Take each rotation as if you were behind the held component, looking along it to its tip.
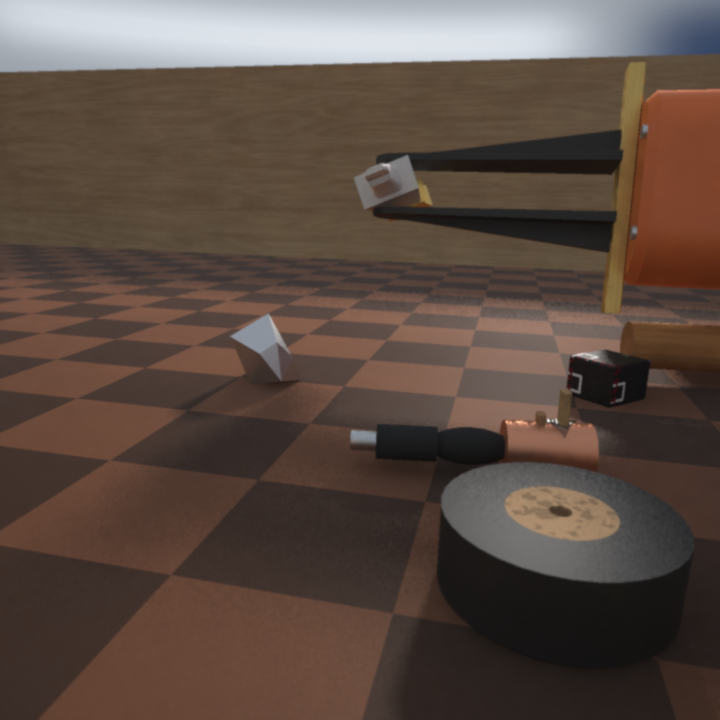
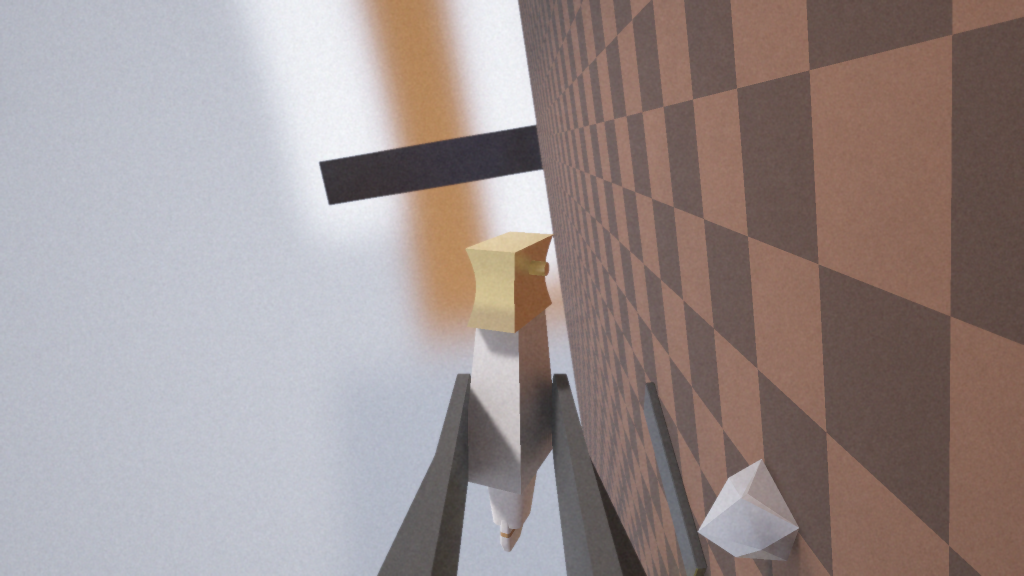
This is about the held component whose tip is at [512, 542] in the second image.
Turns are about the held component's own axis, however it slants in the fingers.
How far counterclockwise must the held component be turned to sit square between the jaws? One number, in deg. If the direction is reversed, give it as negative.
23
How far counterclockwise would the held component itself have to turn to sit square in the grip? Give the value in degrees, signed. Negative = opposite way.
23
